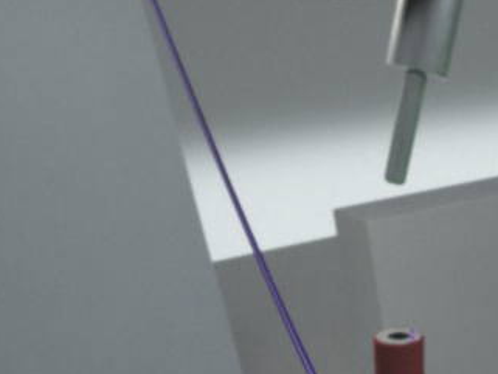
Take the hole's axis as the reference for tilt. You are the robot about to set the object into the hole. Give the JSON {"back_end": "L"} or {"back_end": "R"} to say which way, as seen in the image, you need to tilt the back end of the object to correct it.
{"back_end": "L"}
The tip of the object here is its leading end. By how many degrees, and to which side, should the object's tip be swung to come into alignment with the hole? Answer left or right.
14 degrees, right
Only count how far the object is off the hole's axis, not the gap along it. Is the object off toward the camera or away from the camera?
away from the camera
